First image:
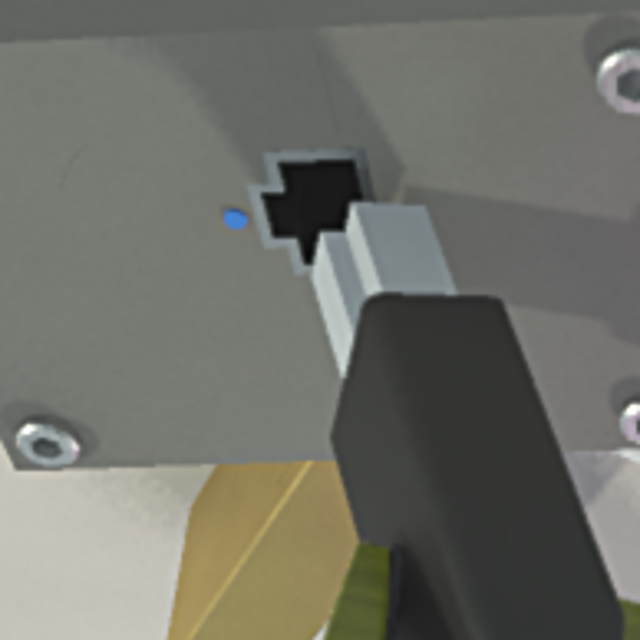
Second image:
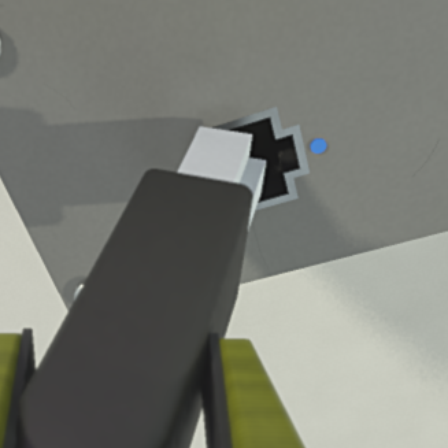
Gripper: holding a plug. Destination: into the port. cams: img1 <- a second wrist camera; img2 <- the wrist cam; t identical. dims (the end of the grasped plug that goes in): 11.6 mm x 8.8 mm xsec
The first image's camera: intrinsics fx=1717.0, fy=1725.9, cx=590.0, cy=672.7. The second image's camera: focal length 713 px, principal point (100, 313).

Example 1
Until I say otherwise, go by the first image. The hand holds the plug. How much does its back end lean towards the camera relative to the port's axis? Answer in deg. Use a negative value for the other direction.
4.4

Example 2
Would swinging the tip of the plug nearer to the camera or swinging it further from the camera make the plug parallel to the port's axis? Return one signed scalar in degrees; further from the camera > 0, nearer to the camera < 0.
-4.4

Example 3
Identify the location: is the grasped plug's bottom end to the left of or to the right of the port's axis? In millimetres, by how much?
right, 4.6 mm

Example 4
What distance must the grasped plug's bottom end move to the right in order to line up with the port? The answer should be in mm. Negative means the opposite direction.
-4.6

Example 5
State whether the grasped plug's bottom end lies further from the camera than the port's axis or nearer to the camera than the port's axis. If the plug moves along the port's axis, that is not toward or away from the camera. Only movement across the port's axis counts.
further

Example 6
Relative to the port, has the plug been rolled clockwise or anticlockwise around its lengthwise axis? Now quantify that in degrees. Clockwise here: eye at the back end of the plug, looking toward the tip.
clockwise, 20.8°

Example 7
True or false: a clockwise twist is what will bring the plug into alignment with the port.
False

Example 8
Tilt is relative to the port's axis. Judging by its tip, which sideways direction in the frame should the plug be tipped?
Right

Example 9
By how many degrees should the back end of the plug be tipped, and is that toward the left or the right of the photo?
16.5°, toward the left.
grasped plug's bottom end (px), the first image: (375, 255)
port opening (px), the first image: (328, 213)
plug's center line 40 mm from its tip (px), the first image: (488, 593)
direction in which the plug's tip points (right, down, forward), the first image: [-0.29, -0.78, 0.55]
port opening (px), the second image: (254, 164)
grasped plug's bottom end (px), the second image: (221, 169)
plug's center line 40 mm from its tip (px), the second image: (127, 394)
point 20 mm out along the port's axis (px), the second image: (273, 245)
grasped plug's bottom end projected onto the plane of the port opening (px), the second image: (219, 158)
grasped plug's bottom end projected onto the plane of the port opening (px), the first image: (378, 231)

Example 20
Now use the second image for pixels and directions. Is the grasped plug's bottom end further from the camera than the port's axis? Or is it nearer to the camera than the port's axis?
nearer

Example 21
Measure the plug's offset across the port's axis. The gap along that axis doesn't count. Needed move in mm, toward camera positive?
-2.0 mm
